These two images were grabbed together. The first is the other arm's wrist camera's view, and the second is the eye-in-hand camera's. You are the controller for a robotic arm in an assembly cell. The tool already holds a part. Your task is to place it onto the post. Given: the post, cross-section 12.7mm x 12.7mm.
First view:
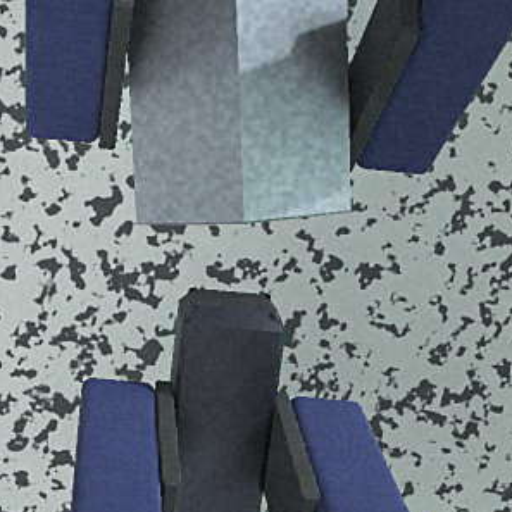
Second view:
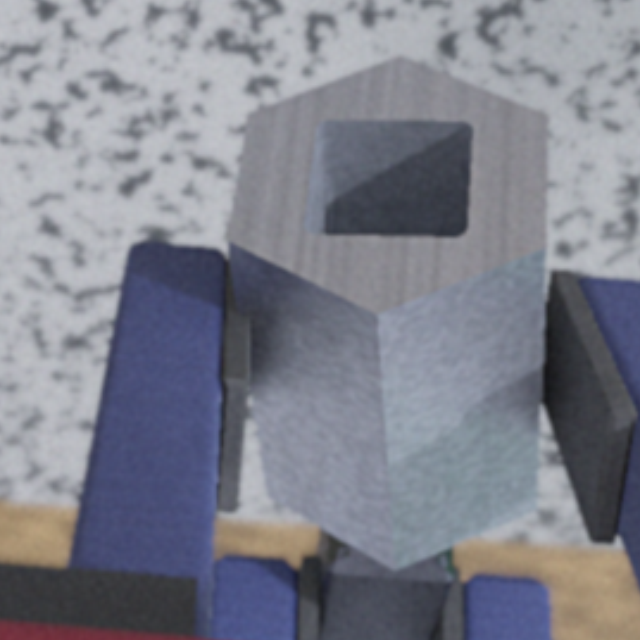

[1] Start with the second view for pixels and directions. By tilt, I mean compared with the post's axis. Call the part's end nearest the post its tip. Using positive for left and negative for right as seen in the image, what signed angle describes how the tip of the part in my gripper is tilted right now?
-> -9.8°

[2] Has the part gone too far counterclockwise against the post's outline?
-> No

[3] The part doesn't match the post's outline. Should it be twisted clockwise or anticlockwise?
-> anticlockwise

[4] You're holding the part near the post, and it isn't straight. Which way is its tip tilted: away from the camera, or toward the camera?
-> toward

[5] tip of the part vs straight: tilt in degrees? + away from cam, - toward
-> -4.7°

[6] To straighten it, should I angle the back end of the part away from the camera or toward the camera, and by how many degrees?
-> Toward the camera, 4.7 degrees

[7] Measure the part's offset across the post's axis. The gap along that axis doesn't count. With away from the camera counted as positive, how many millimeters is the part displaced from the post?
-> 2.2 mm

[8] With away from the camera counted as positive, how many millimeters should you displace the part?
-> -2.2 mm
